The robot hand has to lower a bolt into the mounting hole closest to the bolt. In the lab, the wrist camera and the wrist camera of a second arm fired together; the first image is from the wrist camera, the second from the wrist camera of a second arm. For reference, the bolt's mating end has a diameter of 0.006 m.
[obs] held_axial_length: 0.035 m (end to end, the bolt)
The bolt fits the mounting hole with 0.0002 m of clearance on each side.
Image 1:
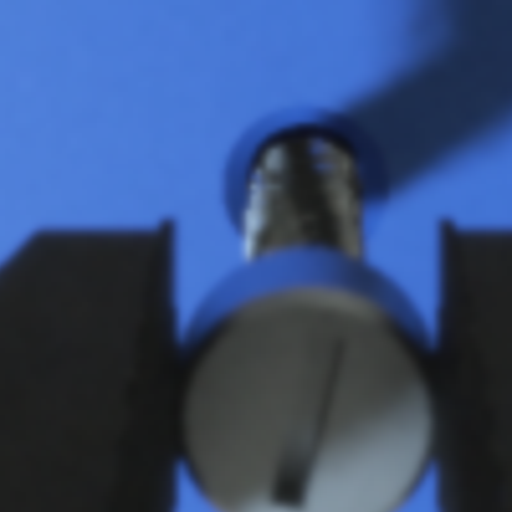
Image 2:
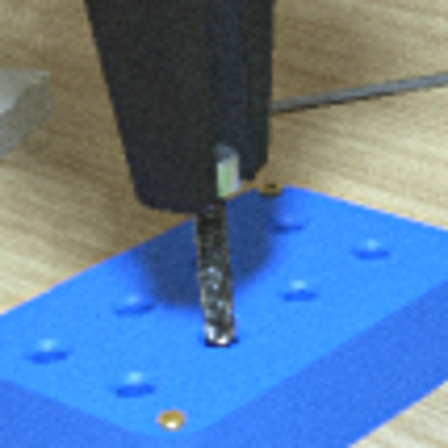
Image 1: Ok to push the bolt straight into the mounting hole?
Yes. It's lined up and straight, so slide it straight in.
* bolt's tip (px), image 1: (305, 189)
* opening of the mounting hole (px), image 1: (305, 187)
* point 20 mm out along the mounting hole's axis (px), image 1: (305, 305)
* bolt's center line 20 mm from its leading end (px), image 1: (306, 308)
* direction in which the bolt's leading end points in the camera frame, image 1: [0.00, -0.18, 0.98]
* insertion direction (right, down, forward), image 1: [0.00, -0.18, 0.98]
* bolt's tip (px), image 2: (220, 335)
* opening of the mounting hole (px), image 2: (220, 336)
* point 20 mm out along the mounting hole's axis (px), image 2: (211, 234)
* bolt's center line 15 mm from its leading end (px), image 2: (213, 259)
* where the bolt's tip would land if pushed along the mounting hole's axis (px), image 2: (220, 336)
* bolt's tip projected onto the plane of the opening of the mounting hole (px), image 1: (305, 188)
